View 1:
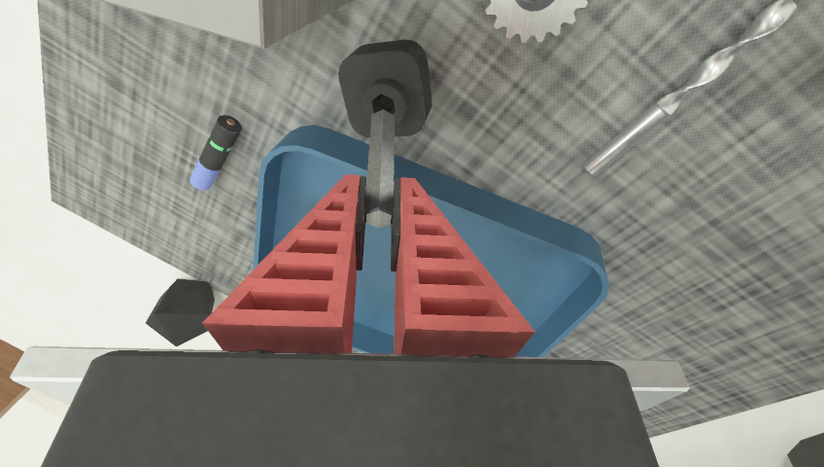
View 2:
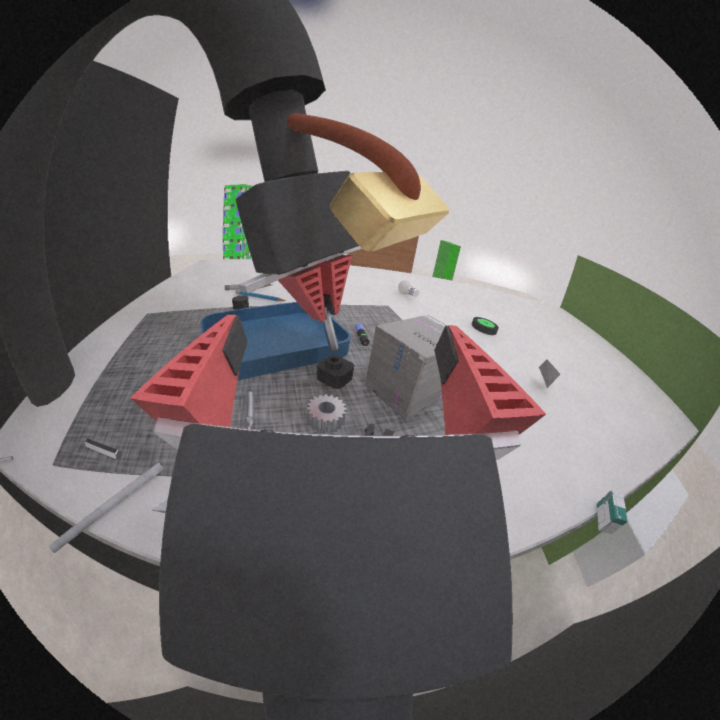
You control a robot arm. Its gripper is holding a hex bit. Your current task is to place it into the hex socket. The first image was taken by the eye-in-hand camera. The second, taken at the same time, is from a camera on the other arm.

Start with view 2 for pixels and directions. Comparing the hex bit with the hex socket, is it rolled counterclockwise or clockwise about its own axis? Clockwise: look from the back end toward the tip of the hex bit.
Clockwise
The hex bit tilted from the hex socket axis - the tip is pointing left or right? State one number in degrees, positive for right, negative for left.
18
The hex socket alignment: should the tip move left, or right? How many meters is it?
0.001 m right
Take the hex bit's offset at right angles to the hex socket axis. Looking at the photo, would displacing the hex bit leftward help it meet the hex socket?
No
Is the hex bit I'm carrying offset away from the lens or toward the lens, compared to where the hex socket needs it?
It's offset toward the lens.
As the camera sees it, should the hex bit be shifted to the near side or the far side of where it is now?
the far side
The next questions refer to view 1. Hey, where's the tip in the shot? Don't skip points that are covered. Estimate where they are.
(382, 119)
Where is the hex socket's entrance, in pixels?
(383, 106)
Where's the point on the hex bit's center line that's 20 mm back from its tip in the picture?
(381, 161)
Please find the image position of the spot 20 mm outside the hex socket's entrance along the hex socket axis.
(367, 130)
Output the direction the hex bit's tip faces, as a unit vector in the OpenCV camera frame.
[-0.01, -0.80, 0.60]
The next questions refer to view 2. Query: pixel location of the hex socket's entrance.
(334, 359)
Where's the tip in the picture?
(334, 349)
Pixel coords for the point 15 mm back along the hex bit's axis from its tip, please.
(330, 334)
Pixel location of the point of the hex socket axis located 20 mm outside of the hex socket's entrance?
(336, 341)
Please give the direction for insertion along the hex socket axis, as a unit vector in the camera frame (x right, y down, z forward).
[-0.14, 0.83, 0.53]
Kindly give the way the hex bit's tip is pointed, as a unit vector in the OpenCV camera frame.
[0.17, 0.82, 0.55]
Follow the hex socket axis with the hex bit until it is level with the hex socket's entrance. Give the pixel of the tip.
(332, 361)
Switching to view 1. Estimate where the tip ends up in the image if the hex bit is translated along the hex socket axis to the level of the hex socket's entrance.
(392, 104)
